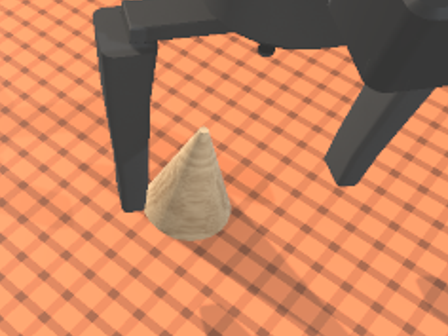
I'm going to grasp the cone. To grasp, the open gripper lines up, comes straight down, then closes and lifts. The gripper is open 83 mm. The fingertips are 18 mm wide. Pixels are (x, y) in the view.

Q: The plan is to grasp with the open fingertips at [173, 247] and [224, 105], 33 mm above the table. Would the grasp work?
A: Yes.
